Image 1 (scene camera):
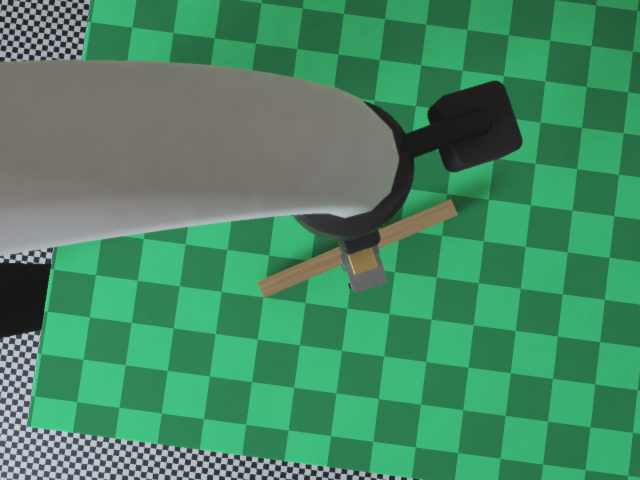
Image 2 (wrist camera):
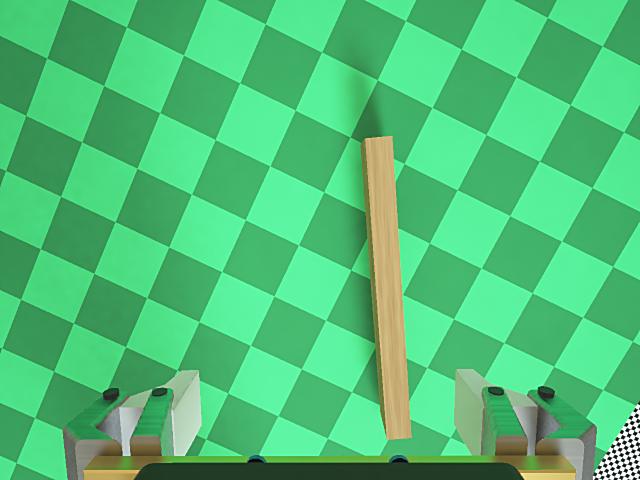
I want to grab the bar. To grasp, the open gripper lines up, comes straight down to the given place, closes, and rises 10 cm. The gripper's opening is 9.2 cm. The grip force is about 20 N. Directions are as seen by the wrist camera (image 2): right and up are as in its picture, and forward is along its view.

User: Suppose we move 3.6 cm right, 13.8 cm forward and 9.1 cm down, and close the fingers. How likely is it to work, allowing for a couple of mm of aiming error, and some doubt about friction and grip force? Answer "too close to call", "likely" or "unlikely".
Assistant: unlikely

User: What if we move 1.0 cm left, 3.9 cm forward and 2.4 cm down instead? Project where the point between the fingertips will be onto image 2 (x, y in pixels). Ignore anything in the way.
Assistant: (303, 415)

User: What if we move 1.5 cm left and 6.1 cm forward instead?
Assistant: (295, 350)
